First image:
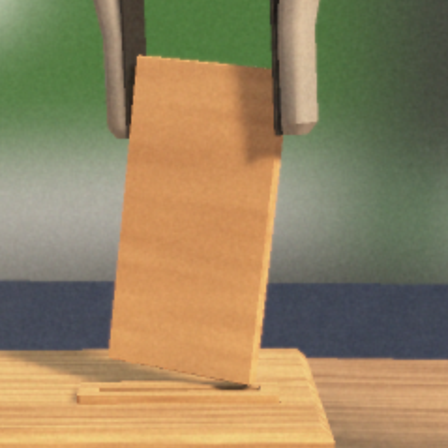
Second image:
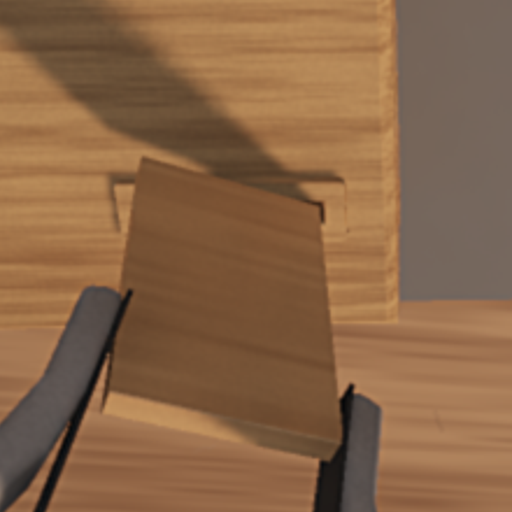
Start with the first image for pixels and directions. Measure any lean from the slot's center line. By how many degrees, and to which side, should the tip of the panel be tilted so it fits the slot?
6.5° to the right
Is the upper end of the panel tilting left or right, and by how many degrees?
Right, 6.5 degrees
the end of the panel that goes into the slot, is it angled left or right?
left
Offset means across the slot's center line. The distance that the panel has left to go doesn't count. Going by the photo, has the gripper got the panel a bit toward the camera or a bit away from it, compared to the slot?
A bit away from the camera, 5.5 mm.
